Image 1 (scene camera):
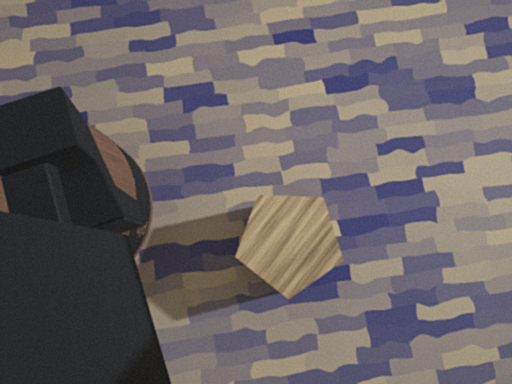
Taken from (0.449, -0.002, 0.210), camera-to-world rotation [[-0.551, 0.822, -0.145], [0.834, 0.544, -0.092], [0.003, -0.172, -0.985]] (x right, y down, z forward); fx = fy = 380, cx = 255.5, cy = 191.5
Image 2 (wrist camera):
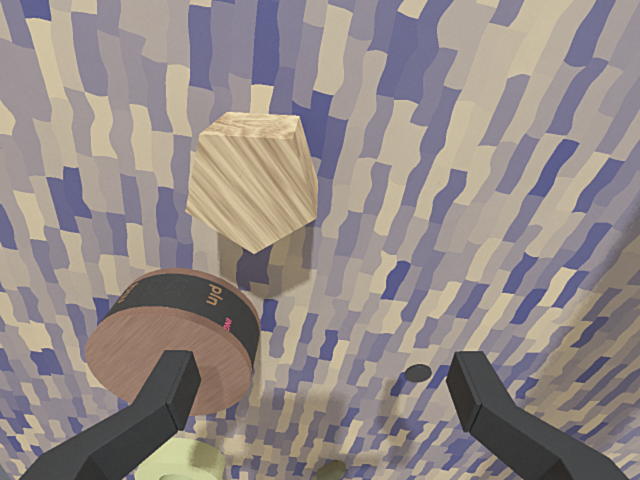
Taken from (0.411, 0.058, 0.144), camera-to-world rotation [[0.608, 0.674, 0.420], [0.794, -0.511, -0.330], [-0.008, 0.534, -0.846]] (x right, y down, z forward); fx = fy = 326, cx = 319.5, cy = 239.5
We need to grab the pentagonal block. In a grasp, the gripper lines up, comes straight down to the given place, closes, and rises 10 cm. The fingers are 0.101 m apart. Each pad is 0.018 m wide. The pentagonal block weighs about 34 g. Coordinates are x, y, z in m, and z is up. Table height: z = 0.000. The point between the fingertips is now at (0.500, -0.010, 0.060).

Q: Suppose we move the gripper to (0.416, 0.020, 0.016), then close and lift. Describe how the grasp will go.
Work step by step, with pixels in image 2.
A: Open fingertips: (116, 119) and (385, 118)
Their height above the table: 0.016 m
Way in: clear.
The fingers overlap it by 0.020 m from their tips.
Width at the pads: 0.034 m
Once gripped, the pads press on it about 20° from head-on.
Weight: about 34 g
Center of mass: (258, 176), 0.019 m horizontally from the middle of where it's gripped
The pads can hold that.
Answer: It's held firmly, and lifts cleanly.

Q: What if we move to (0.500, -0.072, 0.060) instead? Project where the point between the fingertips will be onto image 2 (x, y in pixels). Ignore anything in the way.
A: (216, 416)

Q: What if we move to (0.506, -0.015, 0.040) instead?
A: (322, 338)

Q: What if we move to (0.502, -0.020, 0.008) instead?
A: (310, 293)

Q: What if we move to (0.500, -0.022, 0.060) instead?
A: (299, 376)

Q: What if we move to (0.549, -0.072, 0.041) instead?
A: (288, 421)

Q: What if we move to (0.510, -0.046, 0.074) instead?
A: (267, 440)

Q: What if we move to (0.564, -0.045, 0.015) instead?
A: (338, 376)

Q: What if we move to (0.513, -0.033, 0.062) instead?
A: (298, 404)
